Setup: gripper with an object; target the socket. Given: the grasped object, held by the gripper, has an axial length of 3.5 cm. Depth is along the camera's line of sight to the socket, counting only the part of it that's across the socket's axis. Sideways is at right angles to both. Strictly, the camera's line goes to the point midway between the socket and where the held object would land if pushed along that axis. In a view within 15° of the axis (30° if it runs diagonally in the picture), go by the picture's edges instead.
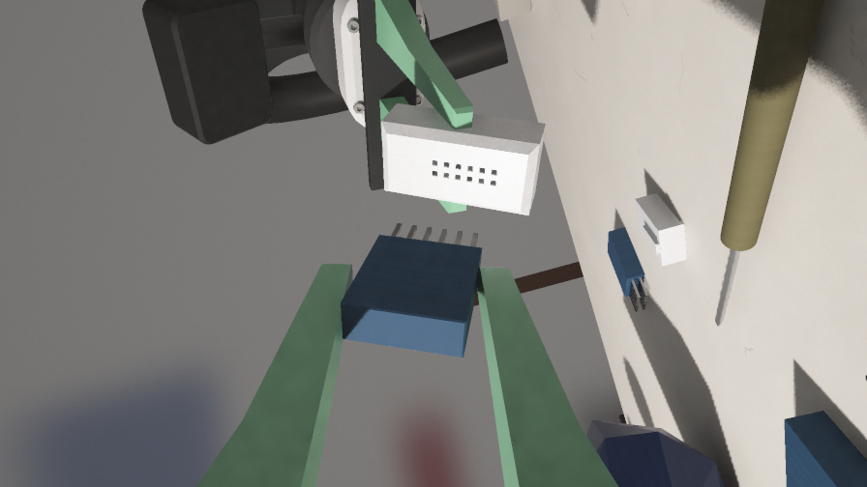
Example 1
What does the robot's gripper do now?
Swing the object's tail end 3° left and 10° away from the camera, pivoting on its tip. Move the object 1.0 mm left and 5.4 mm away from the camera. Then slide it straight in.
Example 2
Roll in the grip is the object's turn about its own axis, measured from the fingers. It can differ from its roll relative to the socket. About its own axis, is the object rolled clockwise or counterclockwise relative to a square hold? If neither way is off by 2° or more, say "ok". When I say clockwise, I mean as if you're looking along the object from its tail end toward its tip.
ok
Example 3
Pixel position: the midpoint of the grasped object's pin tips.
[437, 236]
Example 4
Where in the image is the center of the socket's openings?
[463, 173]
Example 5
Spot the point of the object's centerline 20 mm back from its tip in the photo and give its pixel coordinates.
[419, 284]
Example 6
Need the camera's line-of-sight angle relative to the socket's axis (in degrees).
32
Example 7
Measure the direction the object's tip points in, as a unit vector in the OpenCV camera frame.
[0.18, -0.48, 0.86]
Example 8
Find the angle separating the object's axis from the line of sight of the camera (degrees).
30
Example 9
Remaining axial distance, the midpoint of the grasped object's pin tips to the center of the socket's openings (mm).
37.9 mm
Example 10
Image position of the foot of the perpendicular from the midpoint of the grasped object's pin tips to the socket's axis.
[425, 250]
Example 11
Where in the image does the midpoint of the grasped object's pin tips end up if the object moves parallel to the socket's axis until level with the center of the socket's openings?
[474, 159]
